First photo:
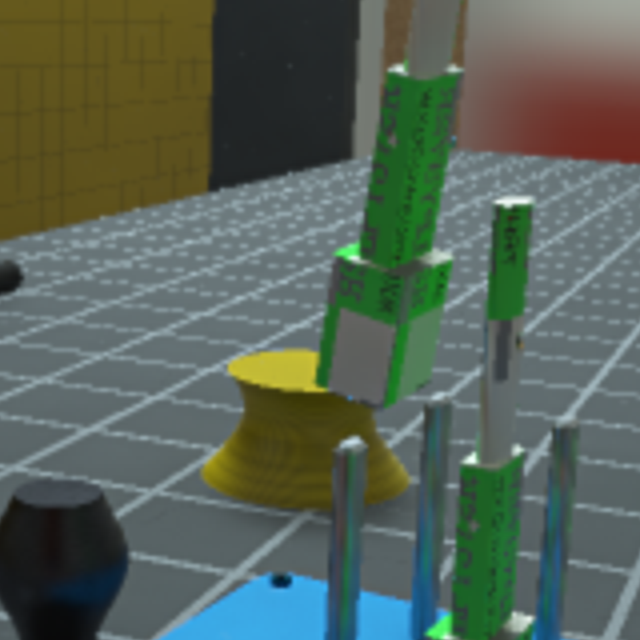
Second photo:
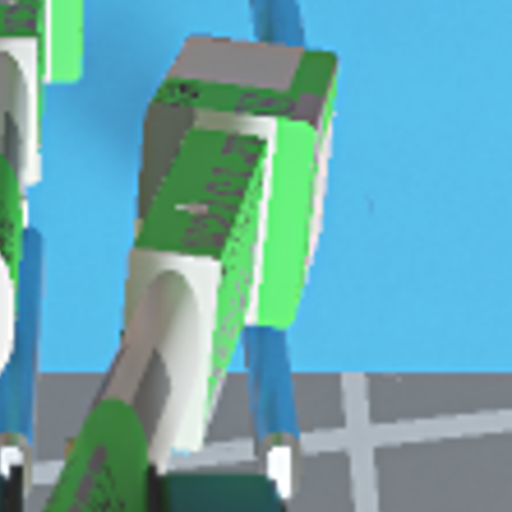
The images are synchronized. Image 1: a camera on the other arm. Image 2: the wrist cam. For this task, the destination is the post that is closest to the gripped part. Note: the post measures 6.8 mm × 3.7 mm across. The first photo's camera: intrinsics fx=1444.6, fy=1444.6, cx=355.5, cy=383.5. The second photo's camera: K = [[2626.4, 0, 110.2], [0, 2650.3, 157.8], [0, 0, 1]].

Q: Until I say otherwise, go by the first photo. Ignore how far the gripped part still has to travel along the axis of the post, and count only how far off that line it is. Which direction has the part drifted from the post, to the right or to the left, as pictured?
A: It has drifted to the right.
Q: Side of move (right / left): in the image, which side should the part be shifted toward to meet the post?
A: Left
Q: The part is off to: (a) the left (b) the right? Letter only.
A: b
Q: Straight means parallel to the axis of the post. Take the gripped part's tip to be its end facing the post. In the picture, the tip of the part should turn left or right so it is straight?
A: right
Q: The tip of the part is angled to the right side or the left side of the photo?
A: It is angled to the left side.
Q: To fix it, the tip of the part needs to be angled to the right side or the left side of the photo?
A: It needs to be angled to the right side.
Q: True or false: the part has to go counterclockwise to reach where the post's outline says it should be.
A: True.
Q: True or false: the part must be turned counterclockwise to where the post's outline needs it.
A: True
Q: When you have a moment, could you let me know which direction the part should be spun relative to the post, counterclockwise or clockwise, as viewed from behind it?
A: Counterclockwise
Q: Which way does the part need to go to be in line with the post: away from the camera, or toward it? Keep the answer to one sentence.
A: It needs to go away from the camera.
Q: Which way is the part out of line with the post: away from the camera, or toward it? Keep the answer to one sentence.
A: It is out of line toward the camera.
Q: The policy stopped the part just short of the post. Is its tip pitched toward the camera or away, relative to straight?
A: Its tip is pitched away from the camera.
